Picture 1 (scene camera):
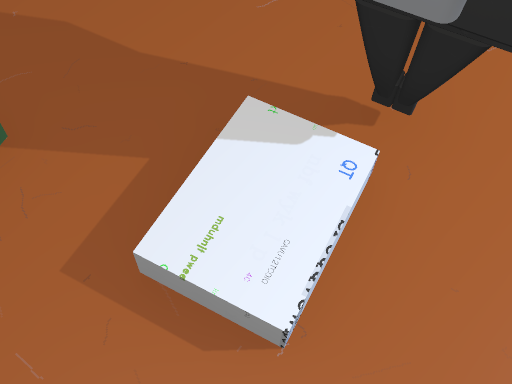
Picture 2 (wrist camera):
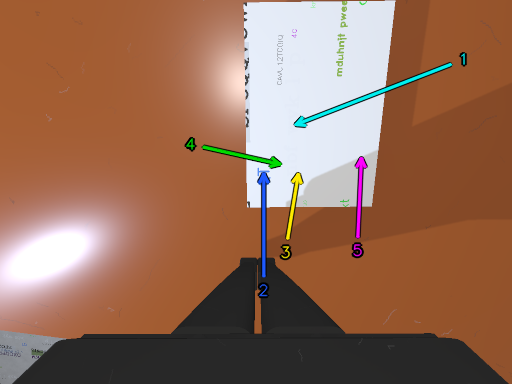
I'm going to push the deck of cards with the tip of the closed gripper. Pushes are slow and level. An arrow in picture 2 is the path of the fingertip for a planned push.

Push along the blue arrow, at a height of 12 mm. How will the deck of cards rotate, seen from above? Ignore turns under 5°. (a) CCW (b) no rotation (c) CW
c

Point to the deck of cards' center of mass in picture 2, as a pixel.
(308, 117)
